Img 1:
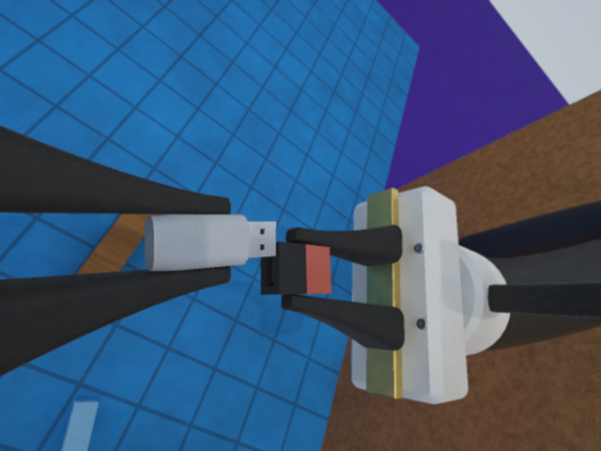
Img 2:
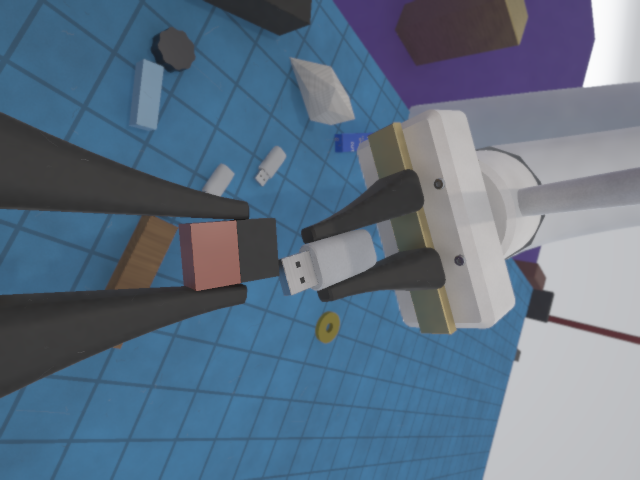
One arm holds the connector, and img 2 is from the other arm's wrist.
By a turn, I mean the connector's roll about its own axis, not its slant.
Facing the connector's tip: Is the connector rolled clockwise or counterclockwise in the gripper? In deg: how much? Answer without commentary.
0.0 degrees
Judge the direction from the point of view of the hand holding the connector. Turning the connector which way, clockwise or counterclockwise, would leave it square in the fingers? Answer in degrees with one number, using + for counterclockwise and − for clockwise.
0.0
